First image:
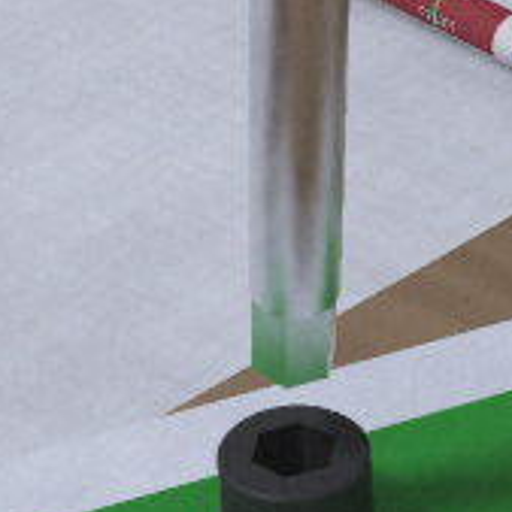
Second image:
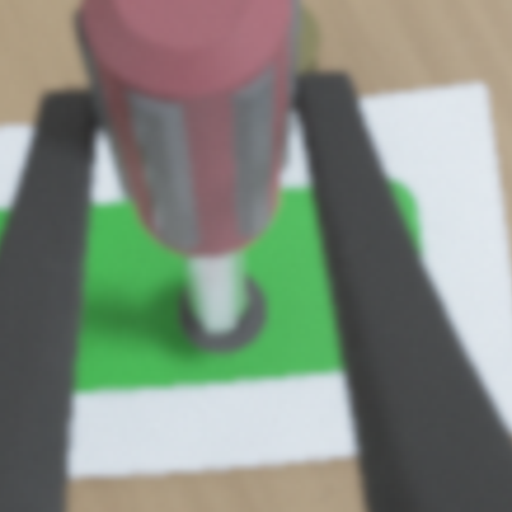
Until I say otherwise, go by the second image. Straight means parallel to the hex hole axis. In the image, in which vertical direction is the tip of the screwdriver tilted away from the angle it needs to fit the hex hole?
Down
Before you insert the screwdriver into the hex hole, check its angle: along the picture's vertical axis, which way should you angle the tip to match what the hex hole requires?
Up
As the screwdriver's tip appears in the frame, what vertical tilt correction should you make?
Tip tilted up
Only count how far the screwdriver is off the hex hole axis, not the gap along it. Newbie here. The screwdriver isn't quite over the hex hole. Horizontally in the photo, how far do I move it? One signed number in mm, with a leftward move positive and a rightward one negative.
-0.6 mm
